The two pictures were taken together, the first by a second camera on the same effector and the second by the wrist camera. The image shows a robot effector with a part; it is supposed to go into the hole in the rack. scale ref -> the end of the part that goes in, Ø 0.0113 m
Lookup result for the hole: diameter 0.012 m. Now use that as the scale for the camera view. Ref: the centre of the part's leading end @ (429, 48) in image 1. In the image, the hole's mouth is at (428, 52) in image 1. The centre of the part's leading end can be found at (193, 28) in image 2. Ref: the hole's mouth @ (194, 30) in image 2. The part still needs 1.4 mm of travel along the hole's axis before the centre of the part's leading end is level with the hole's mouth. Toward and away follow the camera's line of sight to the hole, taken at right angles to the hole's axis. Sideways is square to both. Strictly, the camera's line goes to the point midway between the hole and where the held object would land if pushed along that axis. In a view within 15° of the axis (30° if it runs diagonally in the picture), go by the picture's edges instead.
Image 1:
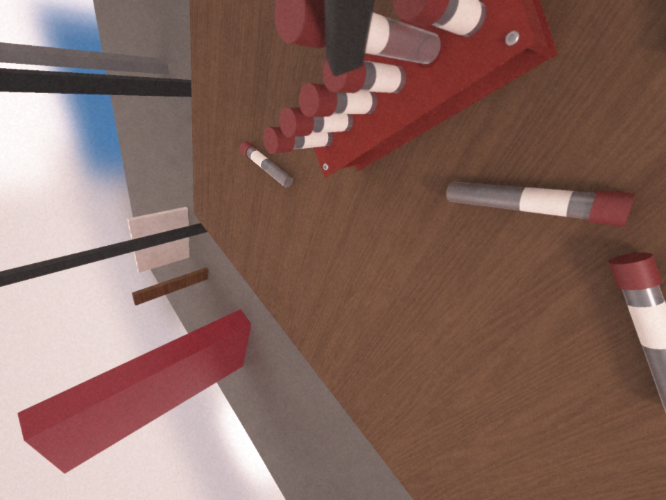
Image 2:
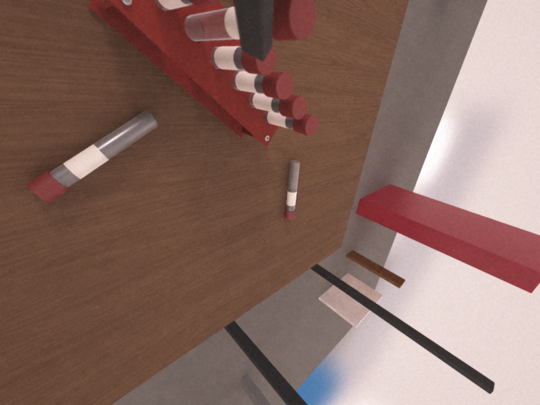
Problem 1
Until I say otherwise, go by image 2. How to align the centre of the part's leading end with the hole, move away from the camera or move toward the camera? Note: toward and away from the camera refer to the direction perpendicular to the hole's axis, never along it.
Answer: away
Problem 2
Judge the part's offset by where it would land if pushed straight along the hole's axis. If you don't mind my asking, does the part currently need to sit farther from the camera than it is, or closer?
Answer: farther
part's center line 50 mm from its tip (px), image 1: (351, 29)
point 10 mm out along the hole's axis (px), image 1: (416, 49)
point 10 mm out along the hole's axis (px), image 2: (204, 29)
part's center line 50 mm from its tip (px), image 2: (254, 21)
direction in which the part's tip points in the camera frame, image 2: [-0.68, -0.38, 0.62]
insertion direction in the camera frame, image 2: [-0.68, -0.38, 0.62]
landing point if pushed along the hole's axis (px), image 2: (192, 28)
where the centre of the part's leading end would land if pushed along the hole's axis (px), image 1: (430, 49)
